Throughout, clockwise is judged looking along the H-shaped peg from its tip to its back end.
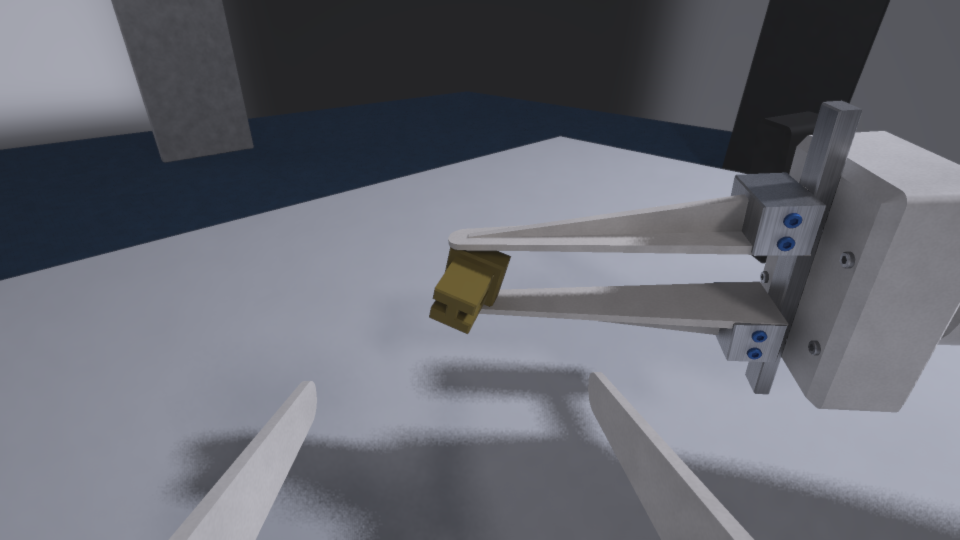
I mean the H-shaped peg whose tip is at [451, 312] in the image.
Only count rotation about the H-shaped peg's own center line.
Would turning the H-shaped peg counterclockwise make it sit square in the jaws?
yes
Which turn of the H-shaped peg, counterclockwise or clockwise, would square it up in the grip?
counterclockwise
